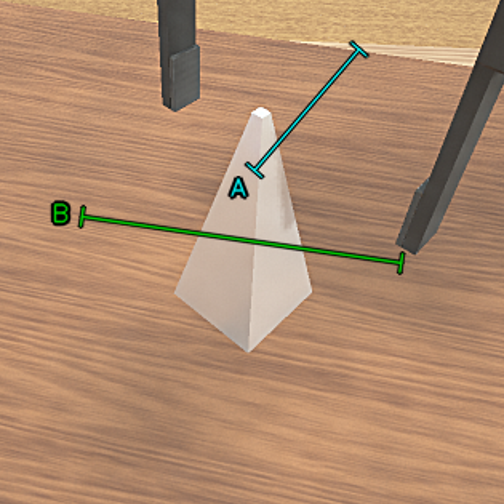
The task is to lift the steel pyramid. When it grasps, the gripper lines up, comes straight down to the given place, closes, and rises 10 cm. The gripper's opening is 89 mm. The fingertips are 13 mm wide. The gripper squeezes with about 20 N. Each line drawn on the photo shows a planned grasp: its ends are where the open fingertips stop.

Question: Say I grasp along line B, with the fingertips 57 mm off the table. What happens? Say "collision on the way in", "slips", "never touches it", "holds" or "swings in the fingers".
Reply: never touches it
